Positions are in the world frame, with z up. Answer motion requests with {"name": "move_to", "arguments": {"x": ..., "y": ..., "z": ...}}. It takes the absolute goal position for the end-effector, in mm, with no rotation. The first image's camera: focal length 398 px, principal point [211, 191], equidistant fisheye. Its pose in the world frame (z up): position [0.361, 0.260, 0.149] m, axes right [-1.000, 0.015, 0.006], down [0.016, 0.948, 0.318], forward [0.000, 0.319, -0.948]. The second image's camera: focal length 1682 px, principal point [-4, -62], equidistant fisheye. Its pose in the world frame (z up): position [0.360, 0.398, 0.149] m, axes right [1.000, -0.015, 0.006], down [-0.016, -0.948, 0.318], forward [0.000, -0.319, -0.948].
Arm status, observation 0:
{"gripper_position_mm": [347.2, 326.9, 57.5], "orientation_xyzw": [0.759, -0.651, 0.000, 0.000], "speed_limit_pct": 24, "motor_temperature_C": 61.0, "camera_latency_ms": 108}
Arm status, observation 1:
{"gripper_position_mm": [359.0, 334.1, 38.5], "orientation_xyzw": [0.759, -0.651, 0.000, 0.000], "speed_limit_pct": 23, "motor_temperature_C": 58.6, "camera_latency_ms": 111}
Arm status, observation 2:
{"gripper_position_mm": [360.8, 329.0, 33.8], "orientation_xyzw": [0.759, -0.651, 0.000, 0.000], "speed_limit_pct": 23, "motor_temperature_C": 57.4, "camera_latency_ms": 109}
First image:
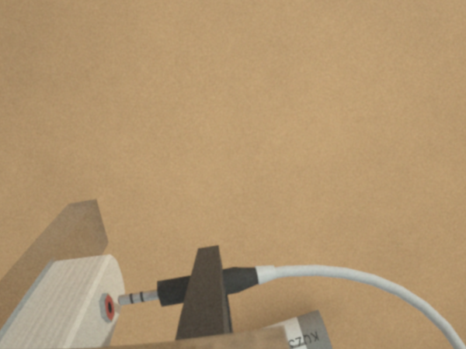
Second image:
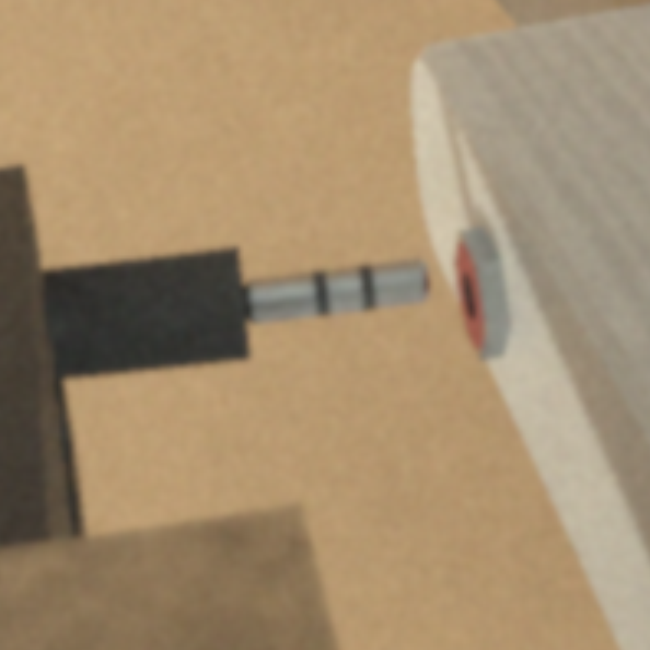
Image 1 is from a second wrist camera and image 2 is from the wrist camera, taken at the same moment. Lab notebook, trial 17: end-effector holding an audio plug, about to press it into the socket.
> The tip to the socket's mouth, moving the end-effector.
{"name": "move_to", "arguments": {"x": 363.1, "y": 329.5, "z": 37.3}}
